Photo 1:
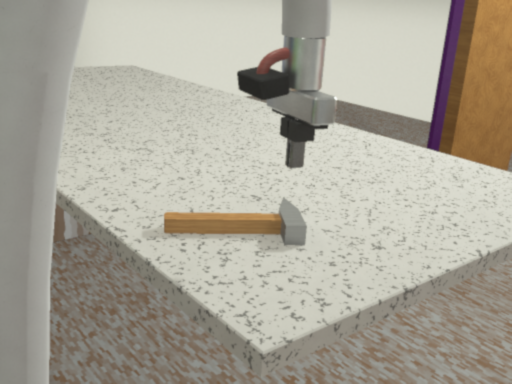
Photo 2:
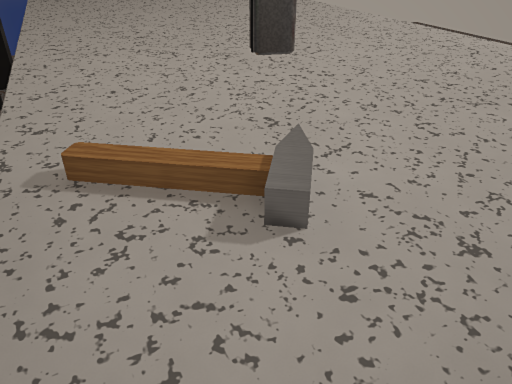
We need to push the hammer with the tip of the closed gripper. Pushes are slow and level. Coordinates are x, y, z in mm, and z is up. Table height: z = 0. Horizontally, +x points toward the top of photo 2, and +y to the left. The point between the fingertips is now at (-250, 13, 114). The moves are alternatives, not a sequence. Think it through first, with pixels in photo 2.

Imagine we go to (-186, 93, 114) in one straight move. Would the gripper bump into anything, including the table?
Path of the gripper's tip: (271, 51) to (143, 28)
Height above the table: 114 mm to 114 mm
Nothing is in the way.
Answer: No

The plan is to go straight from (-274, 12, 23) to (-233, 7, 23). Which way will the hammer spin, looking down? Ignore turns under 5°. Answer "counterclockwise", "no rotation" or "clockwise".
Center of mass: (280, 174)
Path: (270, 223) to (276, 187)
The line of the push goes through the center of mass.
That leaves almost no lever to turn it.
Answer: no rotation

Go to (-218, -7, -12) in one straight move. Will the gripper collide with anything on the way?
Path of the gripper's tip: (271, 51) to (293, 217)
Height above the table: 114 mm to -12 mm
After 89 mm, a finger hits the hammer at (272, 177).
Answer: Yes

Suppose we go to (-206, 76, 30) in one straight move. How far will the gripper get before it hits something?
Path of the gripper's tip: (271, 51) to (178, 159)
Height above the table: 114 mm to 30 mm
Nothing is in the way.
Answer: All the way

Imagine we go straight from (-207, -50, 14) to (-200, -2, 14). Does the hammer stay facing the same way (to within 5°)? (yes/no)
Center of mass: (280, 174)
Path: (353, 180) to (286, 175)
The line of the push goes through the center of mass.
That leaves almost no lever to turn it.
Answer: yes
